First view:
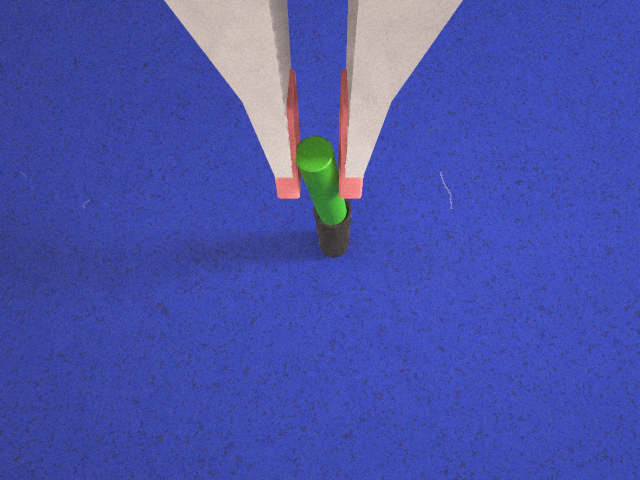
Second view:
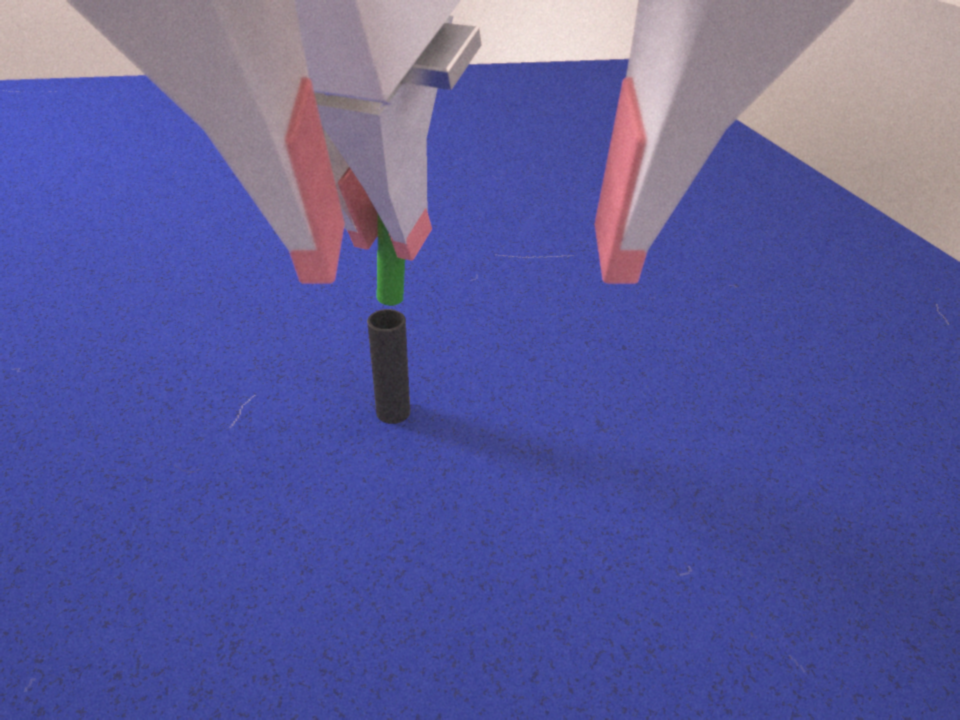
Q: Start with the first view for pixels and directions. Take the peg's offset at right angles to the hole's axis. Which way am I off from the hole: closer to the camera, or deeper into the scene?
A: Closer to the camera.
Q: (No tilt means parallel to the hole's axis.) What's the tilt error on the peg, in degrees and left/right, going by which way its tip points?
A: 5.2° right
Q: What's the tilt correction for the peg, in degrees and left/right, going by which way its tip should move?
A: 5.2° left
